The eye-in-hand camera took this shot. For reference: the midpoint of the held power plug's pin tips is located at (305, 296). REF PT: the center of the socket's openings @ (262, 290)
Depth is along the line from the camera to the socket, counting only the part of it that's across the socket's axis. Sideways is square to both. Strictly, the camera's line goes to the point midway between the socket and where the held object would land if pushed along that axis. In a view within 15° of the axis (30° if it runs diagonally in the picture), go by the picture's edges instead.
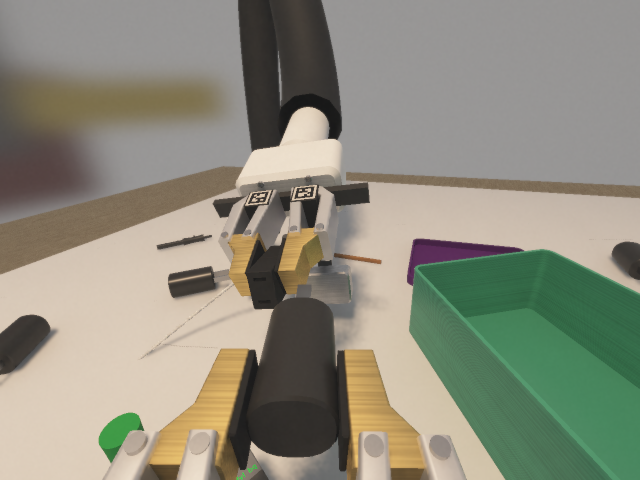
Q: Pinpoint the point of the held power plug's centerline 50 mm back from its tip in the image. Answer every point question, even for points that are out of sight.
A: (296, 390)

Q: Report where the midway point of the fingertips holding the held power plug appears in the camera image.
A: (297, 368)

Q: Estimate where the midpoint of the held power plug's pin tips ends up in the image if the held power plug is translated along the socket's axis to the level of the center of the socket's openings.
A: (307, 290)

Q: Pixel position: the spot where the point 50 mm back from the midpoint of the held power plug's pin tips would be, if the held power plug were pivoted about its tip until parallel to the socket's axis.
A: (272, 377)

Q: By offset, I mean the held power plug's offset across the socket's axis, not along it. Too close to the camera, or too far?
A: Too close.

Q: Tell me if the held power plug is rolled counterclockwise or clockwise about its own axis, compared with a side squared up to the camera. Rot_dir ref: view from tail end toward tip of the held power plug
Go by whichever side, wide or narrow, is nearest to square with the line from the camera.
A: Counterclockwise

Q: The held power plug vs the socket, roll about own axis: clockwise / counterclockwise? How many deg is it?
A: Clockwise, 8°

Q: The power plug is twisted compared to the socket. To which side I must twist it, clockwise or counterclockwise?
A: Counterclockwise

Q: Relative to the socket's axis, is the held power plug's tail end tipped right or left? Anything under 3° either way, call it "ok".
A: Right

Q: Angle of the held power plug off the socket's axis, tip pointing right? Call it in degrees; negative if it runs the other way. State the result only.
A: -10

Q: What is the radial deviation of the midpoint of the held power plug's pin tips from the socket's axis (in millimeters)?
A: 23.6 mm

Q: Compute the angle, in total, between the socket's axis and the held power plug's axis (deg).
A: 10°
